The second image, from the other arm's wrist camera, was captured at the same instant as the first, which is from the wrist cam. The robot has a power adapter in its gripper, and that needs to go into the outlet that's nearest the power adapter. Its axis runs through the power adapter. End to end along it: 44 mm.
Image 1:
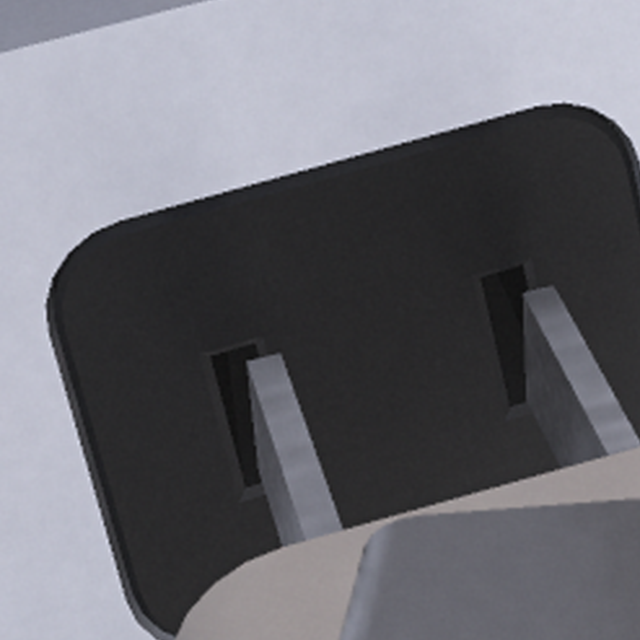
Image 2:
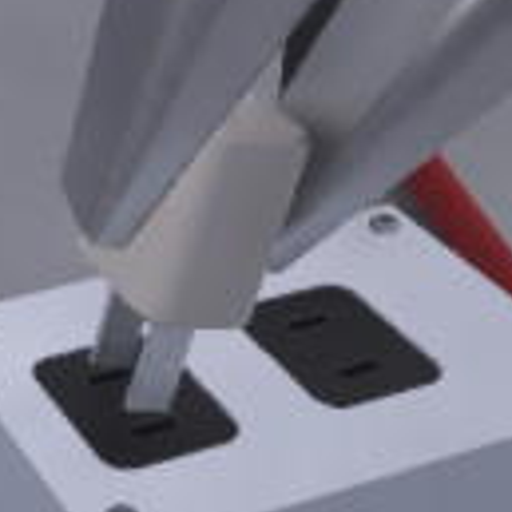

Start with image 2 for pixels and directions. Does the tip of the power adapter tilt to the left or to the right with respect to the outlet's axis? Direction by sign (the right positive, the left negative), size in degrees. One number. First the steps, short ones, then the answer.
Tip at [126, 388]
30 mm back along its center line: [186, 197]
If it were straight, that would be at [146, 211]
The difference has a component of 38.2 px to the right
At about 7.6 px/mm, that's 38.2 / 7.6 = 5.0 mm
Its tail end leans asin(5.0 / 30) = 10° that way, so its tip points to the left
Answer: -10

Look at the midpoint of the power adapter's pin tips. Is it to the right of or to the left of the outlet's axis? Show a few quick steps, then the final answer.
Tip at [126, 388], outlet at [133, 398]
Gap along the axis ≈ 1.6 mm
Pushed straight in, it lands at [125, 396]
Its miss has a component of 8.5 px to the left
Scale that way ≈ 7.01 px/mm
Offset = 8.5 / 7.01 = 1.2 mm
Answer: left

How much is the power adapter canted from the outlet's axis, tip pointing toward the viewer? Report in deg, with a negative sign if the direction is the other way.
+12

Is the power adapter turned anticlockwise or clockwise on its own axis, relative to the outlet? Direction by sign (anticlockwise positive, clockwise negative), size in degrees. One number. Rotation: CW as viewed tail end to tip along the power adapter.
-6

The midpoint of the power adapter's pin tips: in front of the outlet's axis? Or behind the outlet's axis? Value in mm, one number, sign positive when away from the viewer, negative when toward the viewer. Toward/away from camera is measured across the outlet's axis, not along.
+0.2

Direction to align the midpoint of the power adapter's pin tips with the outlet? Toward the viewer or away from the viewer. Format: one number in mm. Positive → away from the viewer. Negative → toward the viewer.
-0.2

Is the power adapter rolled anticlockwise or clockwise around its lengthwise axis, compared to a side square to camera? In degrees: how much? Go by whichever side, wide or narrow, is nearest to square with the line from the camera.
anticlockwise, 33 degrees
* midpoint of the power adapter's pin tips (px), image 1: [405, 372]
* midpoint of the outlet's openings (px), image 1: [386, 379]
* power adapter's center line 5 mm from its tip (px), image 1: [436, 443]
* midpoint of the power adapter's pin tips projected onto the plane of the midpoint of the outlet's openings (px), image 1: [400, 357]

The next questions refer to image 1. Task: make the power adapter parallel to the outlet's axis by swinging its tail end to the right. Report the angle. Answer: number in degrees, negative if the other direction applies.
-4

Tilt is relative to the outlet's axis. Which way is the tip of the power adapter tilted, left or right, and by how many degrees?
Left, 4 degrees

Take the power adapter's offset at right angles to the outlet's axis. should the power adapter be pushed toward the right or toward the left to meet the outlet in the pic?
toward the left

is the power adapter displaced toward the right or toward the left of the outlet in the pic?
toward the right

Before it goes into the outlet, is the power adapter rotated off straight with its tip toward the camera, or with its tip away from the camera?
It's rotated with its tip toward the camera.
